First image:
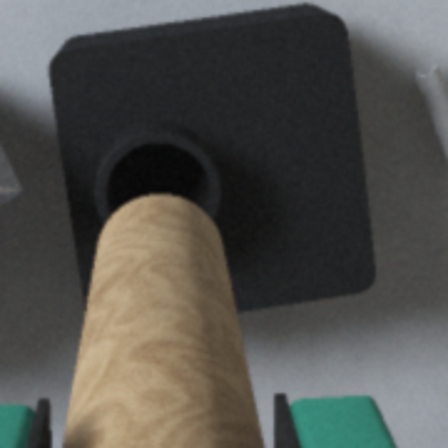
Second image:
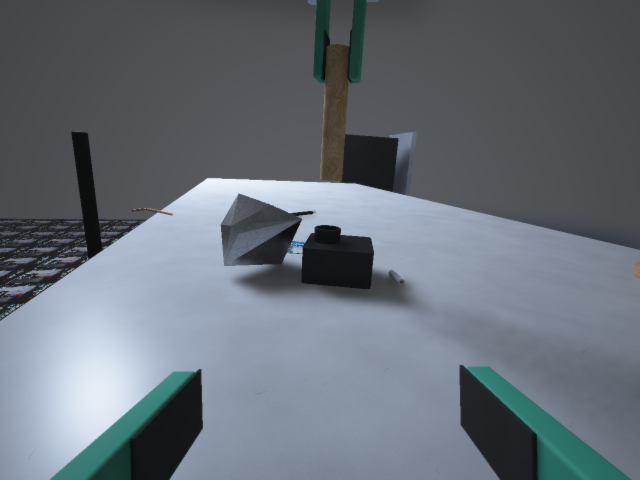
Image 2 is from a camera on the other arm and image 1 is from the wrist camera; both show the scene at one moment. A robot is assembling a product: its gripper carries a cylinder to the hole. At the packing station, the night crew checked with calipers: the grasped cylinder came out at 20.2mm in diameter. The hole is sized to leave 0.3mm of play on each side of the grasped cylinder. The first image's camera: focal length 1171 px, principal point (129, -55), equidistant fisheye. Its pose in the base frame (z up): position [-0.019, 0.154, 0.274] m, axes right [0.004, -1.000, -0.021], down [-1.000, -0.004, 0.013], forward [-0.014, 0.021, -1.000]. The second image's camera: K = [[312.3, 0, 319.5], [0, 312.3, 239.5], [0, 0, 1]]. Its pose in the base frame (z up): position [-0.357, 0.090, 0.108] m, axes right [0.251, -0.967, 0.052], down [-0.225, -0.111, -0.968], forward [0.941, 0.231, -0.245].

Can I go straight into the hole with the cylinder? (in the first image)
Yes. It's lined up and straight, so push it straight in.

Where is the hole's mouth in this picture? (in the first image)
(158, 193)

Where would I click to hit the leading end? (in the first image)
(160, 255)

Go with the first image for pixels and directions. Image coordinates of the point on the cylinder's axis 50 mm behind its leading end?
(162, 368)

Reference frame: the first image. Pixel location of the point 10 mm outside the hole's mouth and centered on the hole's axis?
(158, 205)

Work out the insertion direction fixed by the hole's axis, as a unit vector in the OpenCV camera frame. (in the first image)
[0.02, -0.01, 1.00]

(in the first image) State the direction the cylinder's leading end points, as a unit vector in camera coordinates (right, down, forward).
[0.02, -0.01, 1.00]

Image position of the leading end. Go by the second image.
(330, 180)

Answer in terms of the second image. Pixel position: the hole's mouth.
(327, 227)

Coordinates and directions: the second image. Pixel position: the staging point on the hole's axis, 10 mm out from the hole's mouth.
(328, 217)

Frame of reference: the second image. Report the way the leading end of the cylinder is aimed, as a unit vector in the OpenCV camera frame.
[-0.05, 0.97, 0.25]

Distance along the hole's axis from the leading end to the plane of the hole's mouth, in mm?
44.8 mm

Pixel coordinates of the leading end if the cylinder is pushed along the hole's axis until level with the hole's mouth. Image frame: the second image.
(328, 227)

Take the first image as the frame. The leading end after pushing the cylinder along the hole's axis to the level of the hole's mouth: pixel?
(159, 193)
